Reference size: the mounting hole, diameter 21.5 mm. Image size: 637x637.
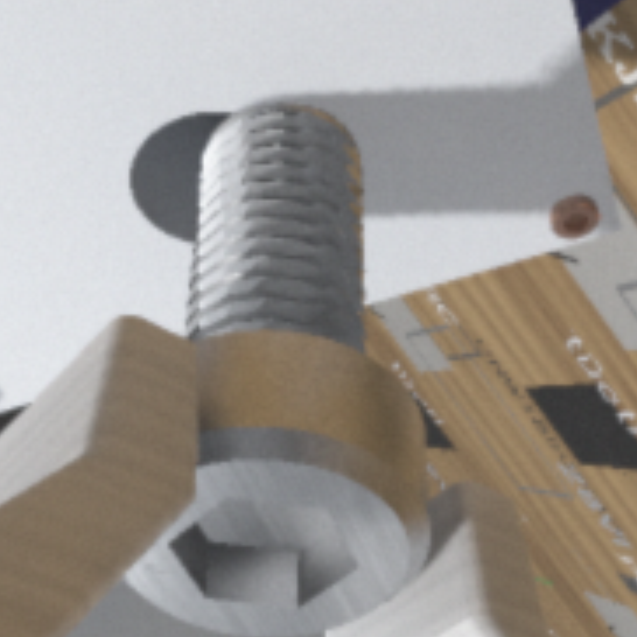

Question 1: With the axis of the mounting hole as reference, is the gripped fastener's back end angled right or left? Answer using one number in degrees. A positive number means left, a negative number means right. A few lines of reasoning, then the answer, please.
Leading end at (282, 165)
50 mm back along its center line: (267, 476)
If it were straight, that would be at (307, 496)
The difference has a component of 39.2 px left
At about 10.19 px/mm, that's 39.2 / 10.19 = 3.8 mm
Its back end leans asin(3.8 / 50) = 4° that way, so its leading end points right
So: 4
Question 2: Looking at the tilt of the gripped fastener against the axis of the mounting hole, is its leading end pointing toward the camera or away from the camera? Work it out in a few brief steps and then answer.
If it were straight, the gripped fastener would be seen about 40° from end-on
It's seen about 36° from end-on
Its back end leans 40 - 36 = 4° toward the camera, so its leading end points away from the camera
So: away
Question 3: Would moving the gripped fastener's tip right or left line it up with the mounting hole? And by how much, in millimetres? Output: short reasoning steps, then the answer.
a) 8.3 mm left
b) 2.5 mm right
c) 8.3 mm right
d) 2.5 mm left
Leading end at (282, 165), mounting hole at (216, 182)
Gap along the axis ≈ 1.1 mm
Pushed straight in, it lands at (282, 159)
Its miss has a component of 67.0 px right
Scale that way ≈ 8.11 px/mm
Offset = 67.0 / 8.11 = 8.3 mm
So: a
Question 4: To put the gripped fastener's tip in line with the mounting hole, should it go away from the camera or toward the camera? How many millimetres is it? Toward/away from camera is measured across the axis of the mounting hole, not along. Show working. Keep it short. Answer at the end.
Leading end at (282, 165), mounting hole at (216, 182)
Gap along the axis ≈ 1.1 mm
Pushed straight in, it lands at (282, 159)
Its miss has a component of 19.9 px toward the camera
Scale that way ≈ 6.36 px/mm
Offset = 19.9 / 6.36 = 3.1 mm
So: away, 3.1 mm
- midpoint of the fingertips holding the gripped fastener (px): (266, 479)
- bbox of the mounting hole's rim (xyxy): [129, 111, 302, 246]
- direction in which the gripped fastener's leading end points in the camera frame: [0.02, -0.76, 0.65]
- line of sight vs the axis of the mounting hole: 40 degrees
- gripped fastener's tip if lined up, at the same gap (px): (216, 188)
